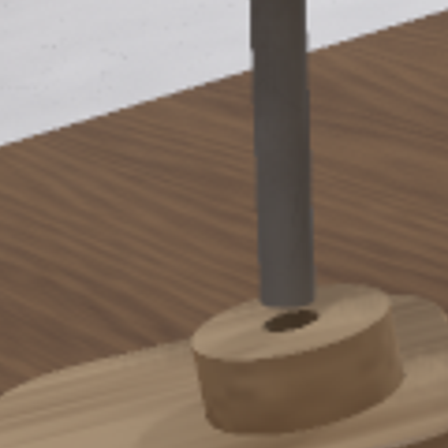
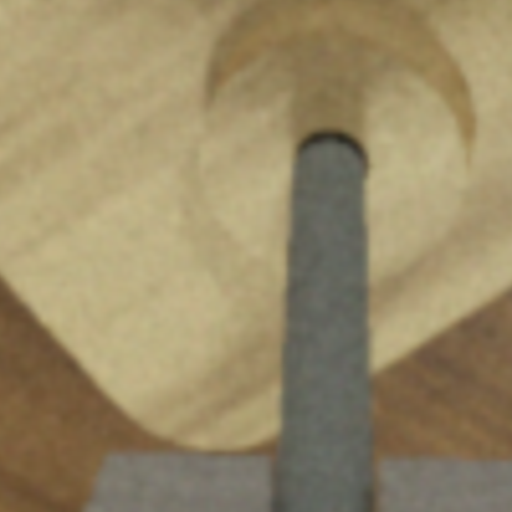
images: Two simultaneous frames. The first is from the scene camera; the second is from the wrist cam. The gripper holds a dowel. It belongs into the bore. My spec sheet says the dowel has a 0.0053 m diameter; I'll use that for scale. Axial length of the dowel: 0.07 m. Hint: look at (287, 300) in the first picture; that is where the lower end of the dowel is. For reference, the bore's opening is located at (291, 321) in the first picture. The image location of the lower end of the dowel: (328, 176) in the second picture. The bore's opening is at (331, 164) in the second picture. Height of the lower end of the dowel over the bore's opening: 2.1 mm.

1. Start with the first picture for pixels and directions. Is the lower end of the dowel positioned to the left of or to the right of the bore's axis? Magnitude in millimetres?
0.1 mm right
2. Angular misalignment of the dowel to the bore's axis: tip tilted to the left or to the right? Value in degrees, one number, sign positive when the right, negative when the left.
-9
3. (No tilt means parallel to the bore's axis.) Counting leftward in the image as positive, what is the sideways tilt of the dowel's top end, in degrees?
-9°
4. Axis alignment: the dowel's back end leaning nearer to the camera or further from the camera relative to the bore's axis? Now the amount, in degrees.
1 degree further
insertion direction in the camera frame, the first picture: [0.16, 0.97, 0.19]
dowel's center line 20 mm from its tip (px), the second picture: (327, 286)
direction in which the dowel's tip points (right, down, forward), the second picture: [0.06, -0.32, 0.94]
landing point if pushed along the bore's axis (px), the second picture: (332, 163)
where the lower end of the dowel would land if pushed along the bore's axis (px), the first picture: (291, 320)
